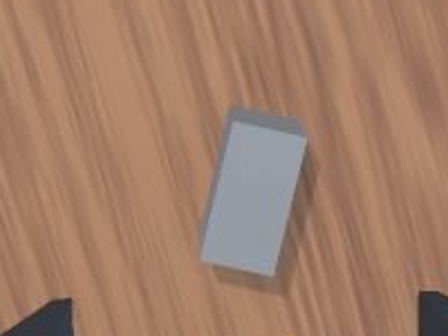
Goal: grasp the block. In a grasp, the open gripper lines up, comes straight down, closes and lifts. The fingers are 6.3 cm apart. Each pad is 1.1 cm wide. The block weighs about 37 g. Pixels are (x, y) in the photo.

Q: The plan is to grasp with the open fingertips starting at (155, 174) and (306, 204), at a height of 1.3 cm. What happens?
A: It's held firmly, and lifts cleanly.
